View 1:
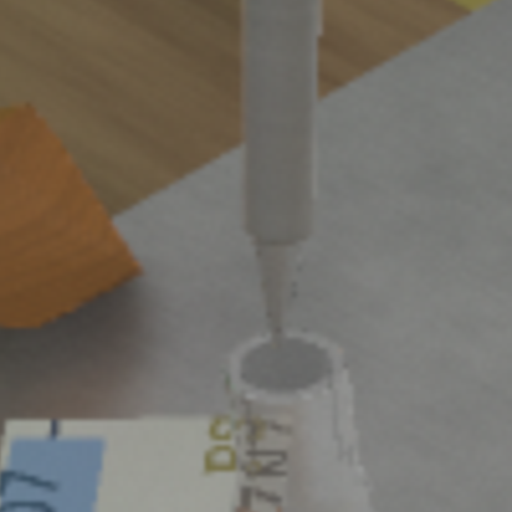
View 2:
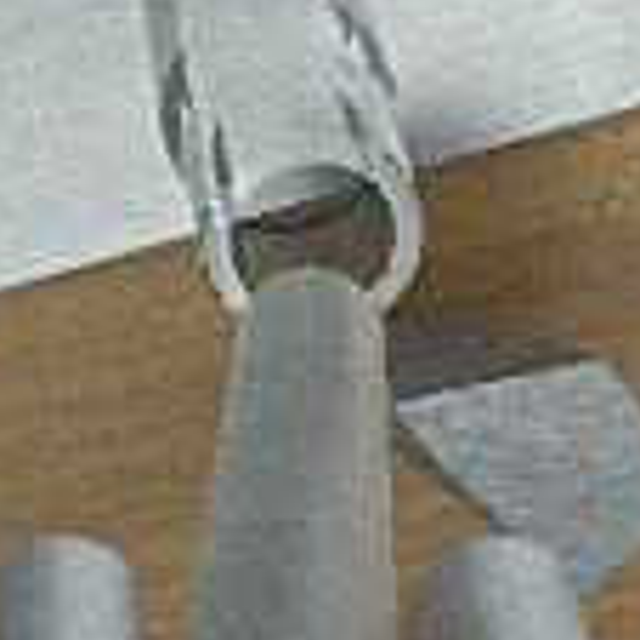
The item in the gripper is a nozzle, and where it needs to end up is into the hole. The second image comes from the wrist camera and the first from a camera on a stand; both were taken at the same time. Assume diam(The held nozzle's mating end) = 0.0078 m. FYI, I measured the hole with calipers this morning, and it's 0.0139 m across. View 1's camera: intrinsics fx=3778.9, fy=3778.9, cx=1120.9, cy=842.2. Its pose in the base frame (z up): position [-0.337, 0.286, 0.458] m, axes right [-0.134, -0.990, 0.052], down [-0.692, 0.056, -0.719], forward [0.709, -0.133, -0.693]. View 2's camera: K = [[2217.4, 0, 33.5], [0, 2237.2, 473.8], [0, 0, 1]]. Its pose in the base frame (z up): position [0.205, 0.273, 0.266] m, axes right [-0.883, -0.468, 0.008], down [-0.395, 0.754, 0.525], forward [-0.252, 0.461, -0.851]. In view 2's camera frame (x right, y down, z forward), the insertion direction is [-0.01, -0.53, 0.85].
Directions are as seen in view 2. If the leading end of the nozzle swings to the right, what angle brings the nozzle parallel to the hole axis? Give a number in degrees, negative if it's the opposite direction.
-5
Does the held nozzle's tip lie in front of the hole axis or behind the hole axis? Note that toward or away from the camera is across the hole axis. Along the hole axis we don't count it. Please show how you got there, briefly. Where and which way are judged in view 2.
View 2: leading end at (315, 267), hole at (312, 240)
View 1: leading end at (277, 349), hole at (285, 365)
Let g be the gap along the axis, d the offset away from view 2's camera, and s the offset to the right in view 2
s ≈ -0.3 mm
In view 2 it looks 2.2 mm out along the axis: 0.45 g + 0.89 d = 2.2
In view 1 it looks 2.5 mm out along the axis: 0.8 g - 0.38 d - 0.46 s = 2.5
Solving: g = 3.3 mm, d = 0.8 mm
So: Behind
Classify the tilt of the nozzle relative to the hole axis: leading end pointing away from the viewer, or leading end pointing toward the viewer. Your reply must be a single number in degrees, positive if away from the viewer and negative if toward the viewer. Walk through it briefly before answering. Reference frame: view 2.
If it were straight, the nozzle would be seen about 27° from end-on
It's seen about 15° from end-on
Its tail end leans 27 - 15 = 12° toward the viewer, so its leading end points away from the viewer
So: 12
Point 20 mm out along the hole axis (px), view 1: (271, 258)
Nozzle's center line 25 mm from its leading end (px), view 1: (279, 196)
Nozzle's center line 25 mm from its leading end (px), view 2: (308, 360)
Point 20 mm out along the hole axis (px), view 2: (343, 357)
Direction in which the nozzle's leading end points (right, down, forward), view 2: [0.14, -0.35, 0.93]
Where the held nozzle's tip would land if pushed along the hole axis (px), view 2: (311, 249)
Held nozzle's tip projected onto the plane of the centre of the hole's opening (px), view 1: (280, 366)
